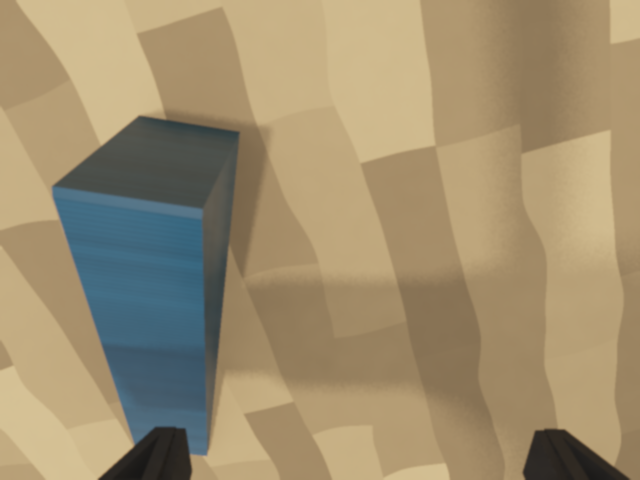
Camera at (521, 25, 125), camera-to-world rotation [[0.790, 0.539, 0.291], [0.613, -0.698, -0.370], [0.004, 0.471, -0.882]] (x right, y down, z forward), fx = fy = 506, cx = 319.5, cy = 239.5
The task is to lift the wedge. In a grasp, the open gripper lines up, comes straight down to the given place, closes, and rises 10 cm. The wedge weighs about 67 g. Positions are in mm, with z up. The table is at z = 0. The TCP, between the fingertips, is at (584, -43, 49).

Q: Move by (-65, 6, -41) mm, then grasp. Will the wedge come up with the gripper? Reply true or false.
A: true
